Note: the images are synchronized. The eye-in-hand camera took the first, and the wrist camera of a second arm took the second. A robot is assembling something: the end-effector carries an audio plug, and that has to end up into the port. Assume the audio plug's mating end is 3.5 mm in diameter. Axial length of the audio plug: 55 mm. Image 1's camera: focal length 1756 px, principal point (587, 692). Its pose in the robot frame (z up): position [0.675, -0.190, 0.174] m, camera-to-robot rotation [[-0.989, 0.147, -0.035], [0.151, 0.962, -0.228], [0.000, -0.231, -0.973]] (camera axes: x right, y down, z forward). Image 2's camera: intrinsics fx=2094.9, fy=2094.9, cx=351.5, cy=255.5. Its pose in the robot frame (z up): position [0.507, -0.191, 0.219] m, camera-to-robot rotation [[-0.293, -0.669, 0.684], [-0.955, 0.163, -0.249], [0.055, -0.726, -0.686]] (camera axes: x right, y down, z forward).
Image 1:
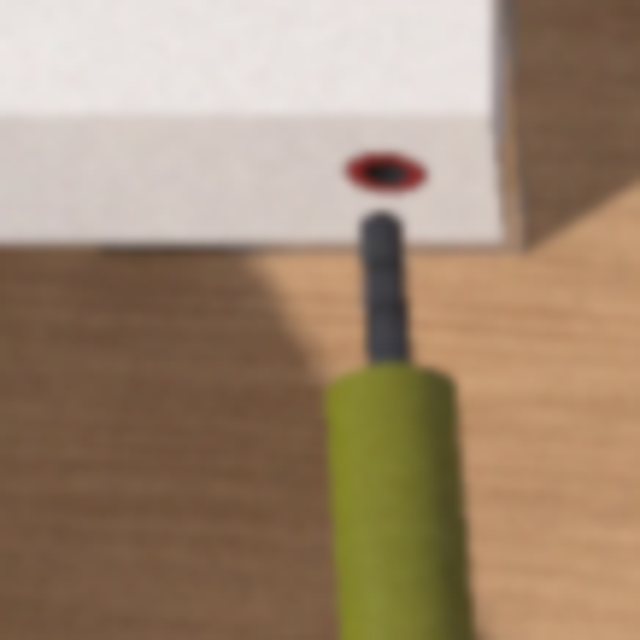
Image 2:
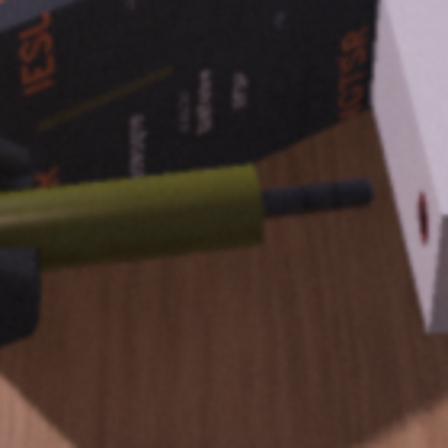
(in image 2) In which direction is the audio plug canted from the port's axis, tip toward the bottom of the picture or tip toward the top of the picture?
Up

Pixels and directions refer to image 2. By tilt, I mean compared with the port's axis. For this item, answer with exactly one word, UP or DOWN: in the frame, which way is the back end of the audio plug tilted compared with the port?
DOWN

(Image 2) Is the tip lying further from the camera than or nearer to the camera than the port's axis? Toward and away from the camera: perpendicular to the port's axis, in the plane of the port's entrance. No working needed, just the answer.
Nearer

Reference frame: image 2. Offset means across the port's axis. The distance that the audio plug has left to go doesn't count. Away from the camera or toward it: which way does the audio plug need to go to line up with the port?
away

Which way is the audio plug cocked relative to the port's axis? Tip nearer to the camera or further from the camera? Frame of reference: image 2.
Further

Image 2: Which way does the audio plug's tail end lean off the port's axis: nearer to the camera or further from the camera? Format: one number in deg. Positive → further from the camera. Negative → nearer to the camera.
-3.7
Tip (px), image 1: (380, 217)
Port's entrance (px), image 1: (385, 173)
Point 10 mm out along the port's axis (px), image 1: (382, 289)
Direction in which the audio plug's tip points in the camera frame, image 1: [-0.09, -0.97, 0.23]
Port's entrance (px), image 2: (423, 218)
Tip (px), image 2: (372, 191)
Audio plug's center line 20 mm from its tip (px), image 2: (205, 211)
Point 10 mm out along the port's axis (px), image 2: (341, 223)
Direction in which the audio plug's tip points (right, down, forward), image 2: [0.97, -0.12, 0.21]
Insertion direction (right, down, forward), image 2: [0.99, -0.06, 0.14]
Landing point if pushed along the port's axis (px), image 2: (427, 188)
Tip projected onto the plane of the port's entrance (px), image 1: (382, 138)

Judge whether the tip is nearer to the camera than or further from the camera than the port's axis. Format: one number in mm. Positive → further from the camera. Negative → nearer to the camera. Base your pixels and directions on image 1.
-5.1

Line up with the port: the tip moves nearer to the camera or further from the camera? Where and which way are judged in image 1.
Further
